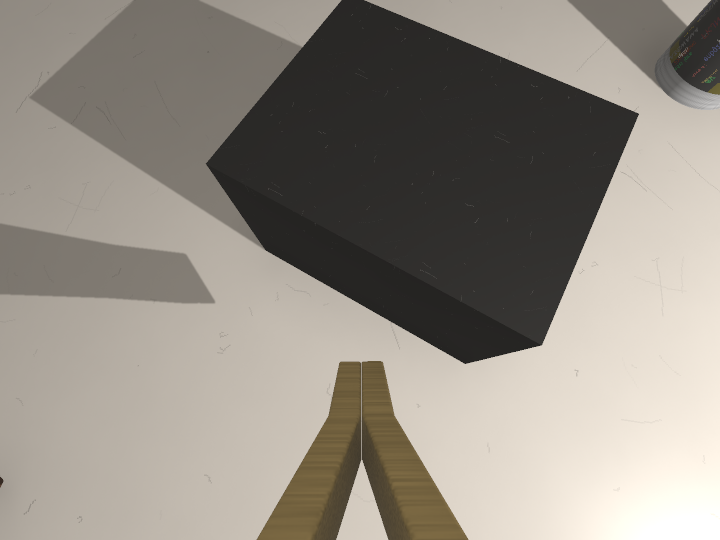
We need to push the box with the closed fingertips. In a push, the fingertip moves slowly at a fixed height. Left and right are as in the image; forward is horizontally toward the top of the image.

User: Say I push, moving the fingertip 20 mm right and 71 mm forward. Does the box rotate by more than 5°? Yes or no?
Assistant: No

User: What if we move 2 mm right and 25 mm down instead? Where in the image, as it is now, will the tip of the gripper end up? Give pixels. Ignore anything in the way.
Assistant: (364, 383)

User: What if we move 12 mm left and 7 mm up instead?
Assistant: (330, 382)
